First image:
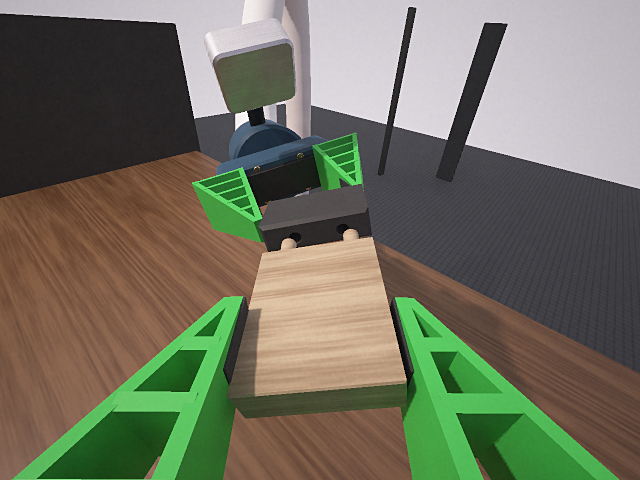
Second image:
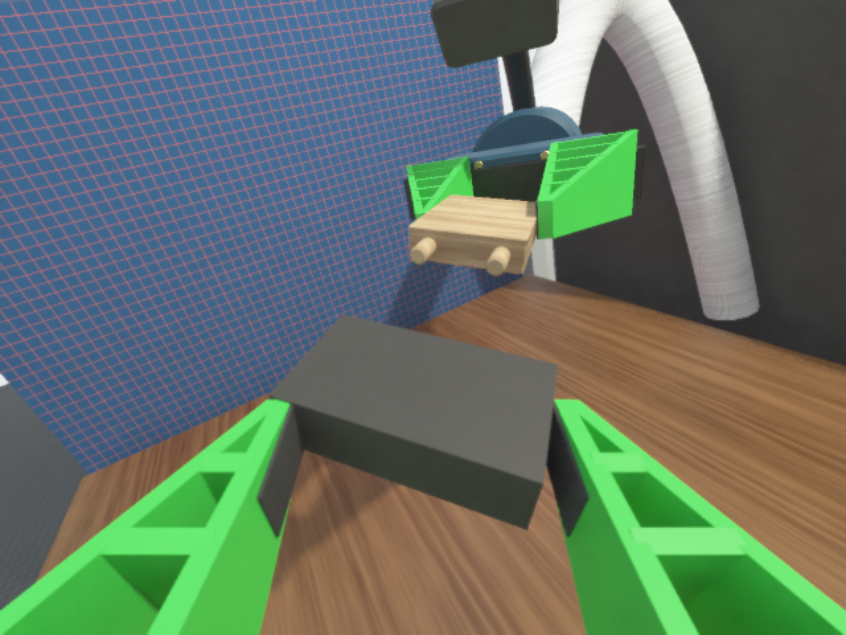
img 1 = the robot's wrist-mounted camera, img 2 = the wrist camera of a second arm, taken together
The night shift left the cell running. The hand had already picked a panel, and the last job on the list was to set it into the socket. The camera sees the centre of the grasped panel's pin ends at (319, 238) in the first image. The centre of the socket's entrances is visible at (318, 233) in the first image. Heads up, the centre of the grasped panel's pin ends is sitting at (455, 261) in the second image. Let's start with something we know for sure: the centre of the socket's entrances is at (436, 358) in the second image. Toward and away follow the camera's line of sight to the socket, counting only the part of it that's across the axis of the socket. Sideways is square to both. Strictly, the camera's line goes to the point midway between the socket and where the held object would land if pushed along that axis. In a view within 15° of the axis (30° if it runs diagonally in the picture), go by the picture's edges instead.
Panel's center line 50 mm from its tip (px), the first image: (318, 363)
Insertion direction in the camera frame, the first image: [0.02, -0.53, 0.85]
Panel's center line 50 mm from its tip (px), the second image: (489, 217)
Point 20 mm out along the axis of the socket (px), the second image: (458, 315)
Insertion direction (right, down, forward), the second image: [-0.35, 0.56, -0.75]
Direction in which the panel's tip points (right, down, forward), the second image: [-0.35, 0.47, -0.81]
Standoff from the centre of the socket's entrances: 27 mm
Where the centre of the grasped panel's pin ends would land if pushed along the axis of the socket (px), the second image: (422, 312)
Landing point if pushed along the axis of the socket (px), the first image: (321, 207)
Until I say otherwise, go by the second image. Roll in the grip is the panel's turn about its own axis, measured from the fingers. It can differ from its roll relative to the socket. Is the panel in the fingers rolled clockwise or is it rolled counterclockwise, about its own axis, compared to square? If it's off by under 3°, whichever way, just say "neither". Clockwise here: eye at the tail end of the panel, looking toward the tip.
Counterclockwise
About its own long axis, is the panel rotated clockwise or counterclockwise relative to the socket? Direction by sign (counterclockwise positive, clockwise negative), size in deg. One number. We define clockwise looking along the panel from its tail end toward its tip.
-2
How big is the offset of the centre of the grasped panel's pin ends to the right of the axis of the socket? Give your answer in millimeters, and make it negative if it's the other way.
-9
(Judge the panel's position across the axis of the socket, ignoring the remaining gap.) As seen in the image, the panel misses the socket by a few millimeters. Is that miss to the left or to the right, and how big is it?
To the left, 9 mm
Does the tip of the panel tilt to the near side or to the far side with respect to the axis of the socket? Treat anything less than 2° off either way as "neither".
Near side
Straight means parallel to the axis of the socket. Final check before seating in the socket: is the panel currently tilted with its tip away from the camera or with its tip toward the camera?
It is tilted with its tip 5° toward the camera.
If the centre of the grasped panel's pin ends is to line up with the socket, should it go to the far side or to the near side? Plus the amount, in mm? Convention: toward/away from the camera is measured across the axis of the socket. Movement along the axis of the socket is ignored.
Far side, 11 mm
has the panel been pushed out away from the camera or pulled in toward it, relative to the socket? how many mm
pulled in toward the camera, 11 mm
